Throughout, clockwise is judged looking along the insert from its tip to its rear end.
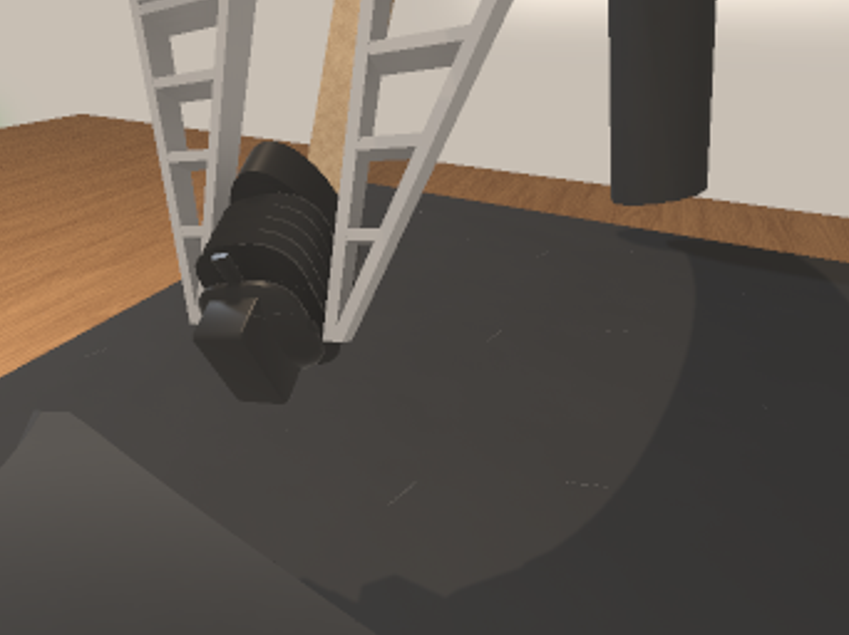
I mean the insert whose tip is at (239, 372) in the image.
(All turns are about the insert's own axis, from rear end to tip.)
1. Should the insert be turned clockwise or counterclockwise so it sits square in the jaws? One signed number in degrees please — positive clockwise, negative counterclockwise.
13
